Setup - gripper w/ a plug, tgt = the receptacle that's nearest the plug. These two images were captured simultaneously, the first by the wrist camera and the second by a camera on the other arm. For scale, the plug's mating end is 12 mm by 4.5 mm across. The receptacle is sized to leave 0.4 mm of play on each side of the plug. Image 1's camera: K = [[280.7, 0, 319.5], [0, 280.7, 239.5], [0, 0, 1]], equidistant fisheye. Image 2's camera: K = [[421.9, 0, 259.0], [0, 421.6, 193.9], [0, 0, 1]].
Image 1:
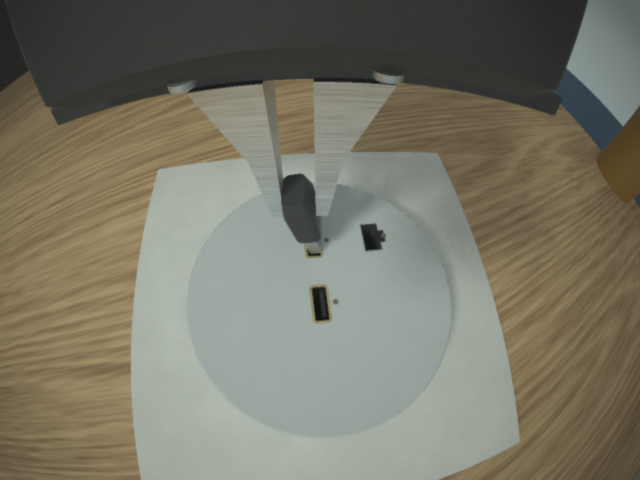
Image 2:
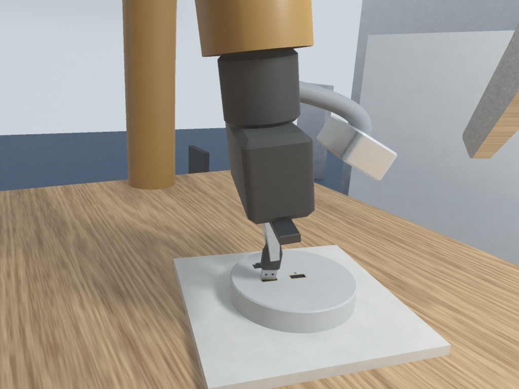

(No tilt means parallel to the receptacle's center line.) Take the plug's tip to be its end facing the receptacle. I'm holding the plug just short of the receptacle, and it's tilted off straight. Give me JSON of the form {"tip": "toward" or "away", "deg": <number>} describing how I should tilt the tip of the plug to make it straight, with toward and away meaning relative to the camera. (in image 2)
{"tip": "toward", "deg": 13}
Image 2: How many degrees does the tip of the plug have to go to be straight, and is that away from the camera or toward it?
13°, toward the camera
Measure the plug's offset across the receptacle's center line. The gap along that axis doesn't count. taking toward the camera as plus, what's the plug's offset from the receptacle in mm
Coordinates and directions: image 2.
-1.0 mm
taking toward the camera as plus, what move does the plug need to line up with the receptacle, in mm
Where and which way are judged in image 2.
+1.0 mm
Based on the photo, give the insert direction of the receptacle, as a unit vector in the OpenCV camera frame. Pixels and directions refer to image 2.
[-0.06, 0.95, 0.30]
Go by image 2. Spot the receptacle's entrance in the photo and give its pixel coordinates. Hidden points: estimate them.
(269, 279)
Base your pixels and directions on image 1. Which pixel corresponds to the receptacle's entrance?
(312, 241)
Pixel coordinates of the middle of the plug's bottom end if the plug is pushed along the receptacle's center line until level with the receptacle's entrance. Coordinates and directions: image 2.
(268, 278)
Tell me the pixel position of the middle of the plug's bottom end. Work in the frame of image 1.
(315, 239)
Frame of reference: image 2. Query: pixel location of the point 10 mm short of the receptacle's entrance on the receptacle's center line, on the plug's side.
(269, 268)
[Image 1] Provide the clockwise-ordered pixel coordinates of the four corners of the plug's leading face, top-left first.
(310, 226), (321, 225), (321, 253), (309, 253)
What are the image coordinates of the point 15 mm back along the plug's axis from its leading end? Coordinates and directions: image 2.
(270, 263)
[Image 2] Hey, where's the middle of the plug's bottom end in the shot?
(268, 277)
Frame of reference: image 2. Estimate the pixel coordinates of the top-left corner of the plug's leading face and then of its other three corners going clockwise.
(260, 276), (274, 275), (275, 279), (261, 279)
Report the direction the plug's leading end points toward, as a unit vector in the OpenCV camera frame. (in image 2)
[-0.12, 0.85, 0.51]
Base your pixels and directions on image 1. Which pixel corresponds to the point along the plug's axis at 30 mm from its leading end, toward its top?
(296, 195)
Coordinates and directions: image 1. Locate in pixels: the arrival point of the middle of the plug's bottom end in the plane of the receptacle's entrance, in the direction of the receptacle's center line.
(315, 240)
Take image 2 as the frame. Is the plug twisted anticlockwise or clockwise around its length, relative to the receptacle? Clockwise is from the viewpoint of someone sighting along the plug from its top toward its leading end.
Clockwise
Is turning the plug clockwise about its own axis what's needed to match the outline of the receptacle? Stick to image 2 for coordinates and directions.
No
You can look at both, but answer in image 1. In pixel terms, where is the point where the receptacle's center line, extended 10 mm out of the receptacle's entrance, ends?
(313, 228)
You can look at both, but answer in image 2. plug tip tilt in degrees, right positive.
-4
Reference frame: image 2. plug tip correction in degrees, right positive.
4
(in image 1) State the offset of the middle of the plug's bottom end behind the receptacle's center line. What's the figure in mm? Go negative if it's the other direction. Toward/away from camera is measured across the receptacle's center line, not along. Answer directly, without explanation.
+0.7
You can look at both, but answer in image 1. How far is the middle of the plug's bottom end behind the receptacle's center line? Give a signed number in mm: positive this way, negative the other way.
+0.7
